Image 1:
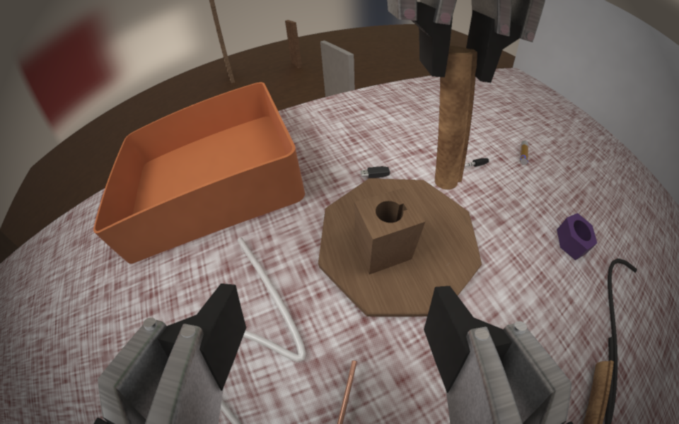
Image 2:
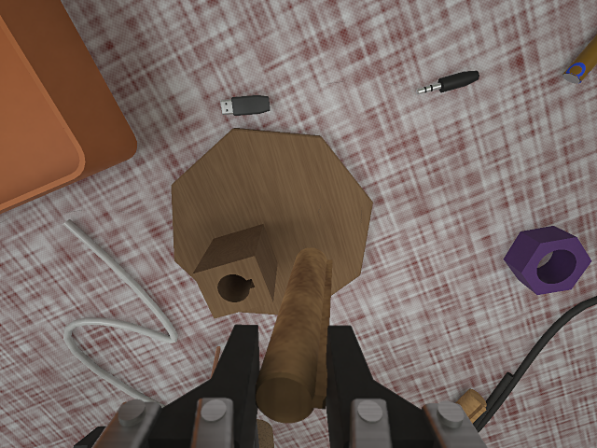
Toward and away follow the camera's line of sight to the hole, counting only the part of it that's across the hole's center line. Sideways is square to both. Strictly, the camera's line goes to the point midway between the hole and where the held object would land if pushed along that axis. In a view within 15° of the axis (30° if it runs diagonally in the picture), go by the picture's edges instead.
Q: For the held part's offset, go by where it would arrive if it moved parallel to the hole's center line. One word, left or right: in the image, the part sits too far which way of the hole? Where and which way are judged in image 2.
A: right
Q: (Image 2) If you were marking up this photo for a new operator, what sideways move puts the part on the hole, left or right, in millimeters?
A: Left, 38 mm
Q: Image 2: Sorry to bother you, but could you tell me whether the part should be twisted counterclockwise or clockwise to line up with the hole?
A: Counterclockwise
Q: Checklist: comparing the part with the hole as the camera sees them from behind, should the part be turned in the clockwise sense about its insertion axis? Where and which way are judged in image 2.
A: No
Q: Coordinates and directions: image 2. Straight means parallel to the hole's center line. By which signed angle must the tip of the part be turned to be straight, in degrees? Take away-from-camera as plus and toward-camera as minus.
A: -2°
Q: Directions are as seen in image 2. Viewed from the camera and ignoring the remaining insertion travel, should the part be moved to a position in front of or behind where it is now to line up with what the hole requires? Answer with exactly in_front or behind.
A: behind
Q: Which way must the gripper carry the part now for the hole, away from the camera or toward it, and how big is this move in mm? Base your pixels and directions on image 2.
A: Away from the camera, 24 mm.
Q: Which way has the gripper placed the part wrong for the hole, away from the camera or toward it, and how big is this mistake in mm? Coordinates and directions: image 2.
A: Toward the camera, 24 mm.
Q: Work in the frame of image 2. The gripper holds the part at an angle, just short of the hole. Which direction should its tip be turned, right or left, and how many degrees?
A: Left, 8 degrees
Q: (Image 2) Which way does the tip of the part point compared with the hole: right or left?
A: Right
